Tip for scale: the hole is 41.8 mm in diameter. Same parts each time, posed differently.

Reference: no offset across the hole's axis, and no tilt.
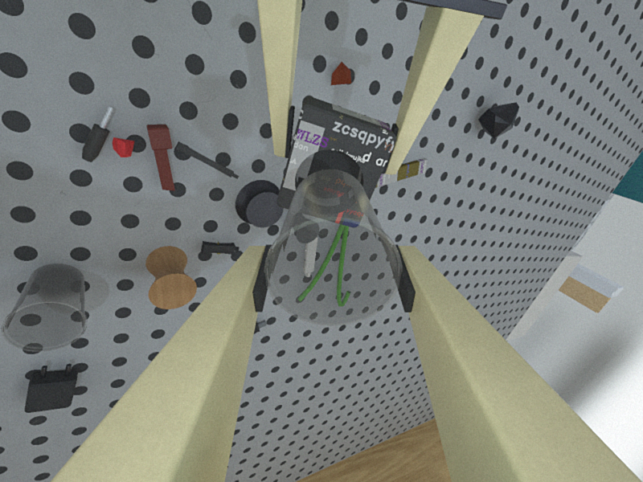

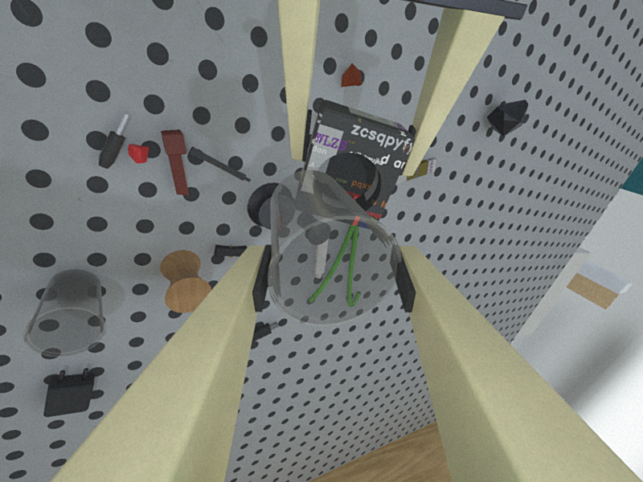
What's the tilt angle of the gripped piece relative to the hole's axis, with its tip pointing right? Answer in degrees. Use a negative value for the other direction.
-13

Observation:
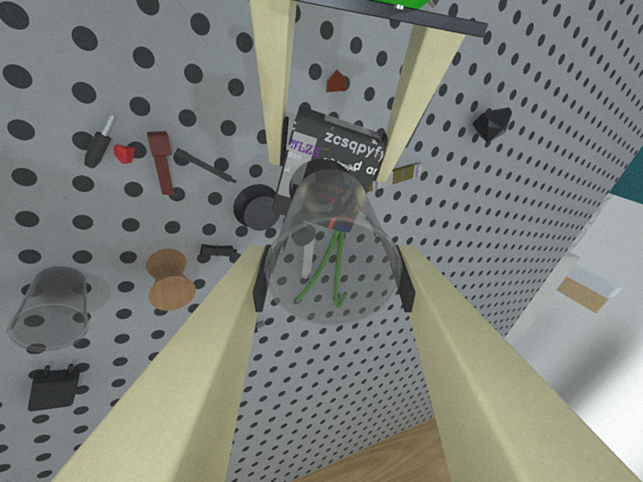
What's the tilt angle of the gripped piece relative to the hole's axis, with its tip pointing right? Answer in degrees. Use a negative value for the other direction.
0

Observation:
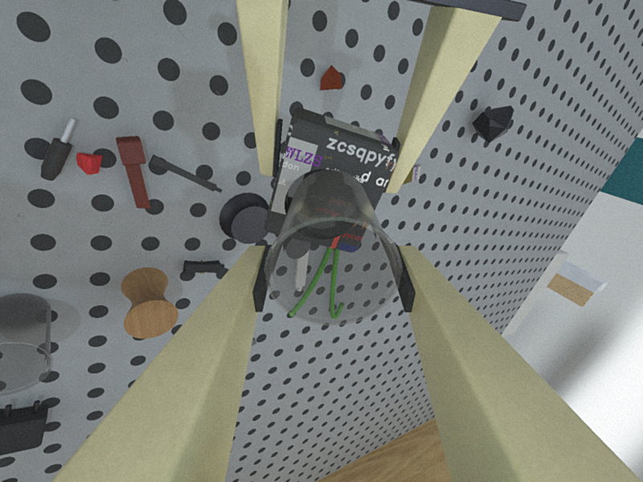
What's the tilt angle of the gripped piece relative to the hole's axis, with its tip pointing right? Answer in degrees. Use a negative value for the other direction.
2

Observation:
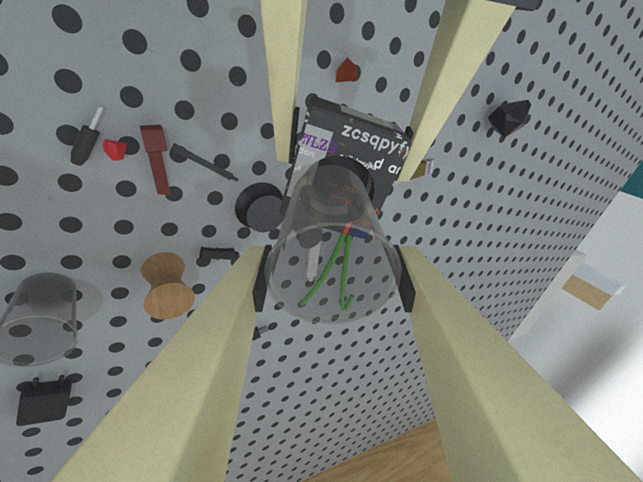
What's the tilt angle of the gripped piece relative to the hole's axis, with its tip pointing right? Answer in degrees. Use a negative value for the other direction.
0

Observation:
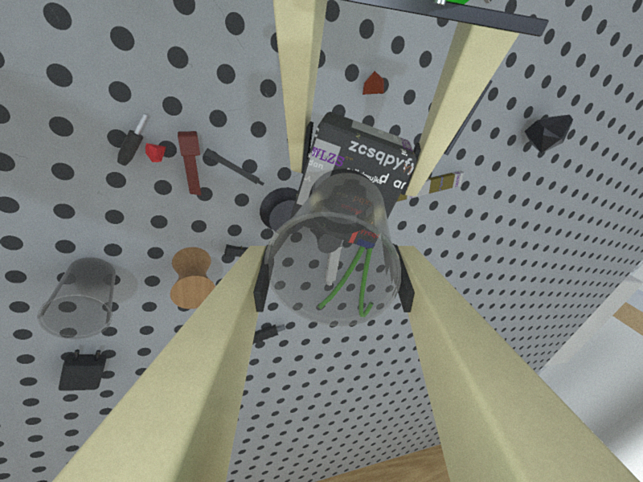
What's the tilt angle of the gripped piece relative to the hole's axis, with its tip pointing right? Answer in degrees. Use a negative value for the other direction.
2

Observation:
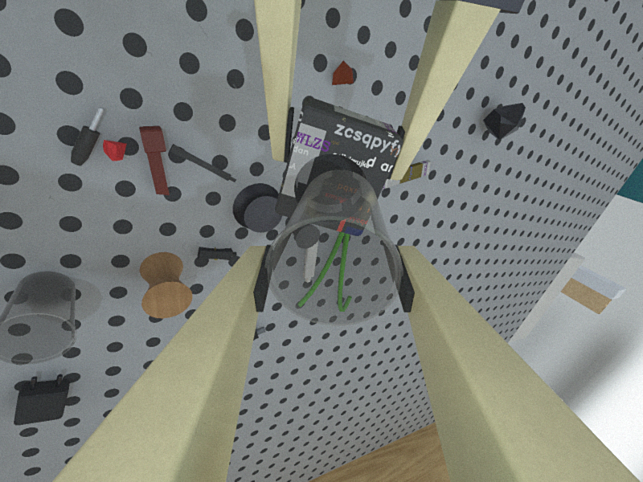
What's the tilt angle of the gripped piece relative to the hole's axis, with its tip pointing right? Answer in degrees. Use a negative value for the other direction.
5
